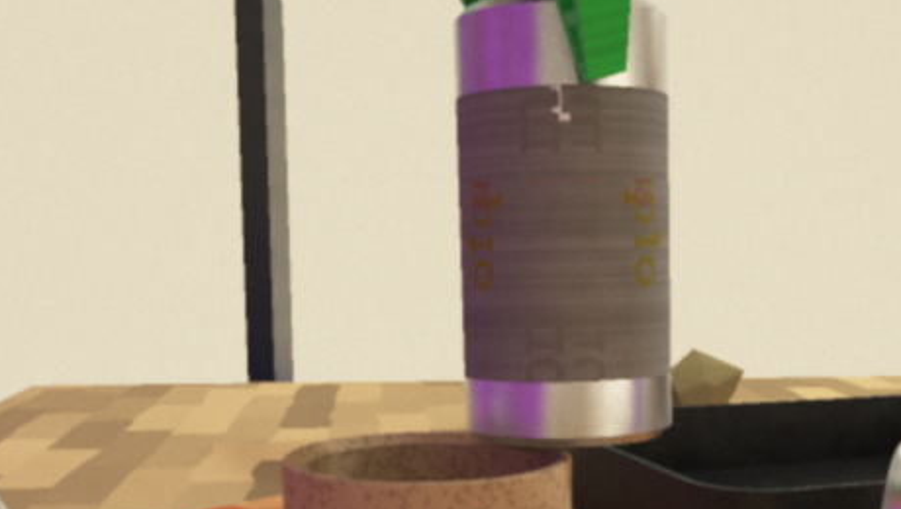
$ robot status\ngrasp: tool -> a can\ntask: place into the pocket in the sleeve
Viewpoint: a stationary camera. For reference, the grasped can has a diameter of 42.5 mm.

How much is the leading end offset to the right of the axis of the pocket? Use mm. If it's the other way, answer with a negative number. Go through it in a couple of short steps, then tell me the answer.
Leading end at x=569, y=434, pocket at x=428, y=454
Gap along the axis ≈ 1.1 mm
Pushed straight in, it lands at x=568, y=439
Its miss has a component of 140.2 px to the right
Scale that way ≈ 4.99 px/mm
Offset = 140.2 / 4.99 = 28.1 mm
So: 28.1
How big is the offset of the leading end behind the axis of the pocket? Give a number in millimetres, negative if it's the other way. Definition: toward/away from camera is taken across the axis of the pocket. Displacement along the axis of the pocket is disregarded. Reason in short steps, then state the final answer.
Leading end at x=569, y=434, pocket at x=428, y=454
Gap along the axis ≈ 1.1 mm
Pushed straight in, it lands at x=568, y=439
Its miss has a component of 15.2 px away from the viewer
Scale that way ≈ 0.88 px/mm
Offset = 15.2 / 0.88 = 17.3 mm
So: 17.3
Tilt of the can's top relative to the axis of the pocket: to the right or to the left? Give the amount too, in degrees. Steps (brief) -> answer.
Leading end at x=569, y=434
50 mm back along its center line: x=563, y=189
If it were straight, that would be at x=570, y=189
The difference has a component of 6.5 px to the left
At about 4.95 px/mm, that's 6.5 / 4.95 = 1.3 mm
Its top leans asin(1.3 / 50) = 1° that way, so its leading end points to the right
So: left, 1°
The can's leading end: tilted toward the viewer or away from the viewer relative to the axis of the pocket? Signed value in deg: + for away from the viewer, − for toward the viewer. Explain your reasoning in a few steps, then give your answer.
If it were straight, the can would be seen about 80° from end-on
It's seen about 83° from end-on
Its top leans 83 - 80 = 3° away from the viewer, so its leading end points toward the viewer
So: -3
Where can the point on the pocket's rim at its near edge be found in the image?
x=421, y=479
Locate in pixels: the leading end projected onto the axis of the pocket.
x=428, y=449
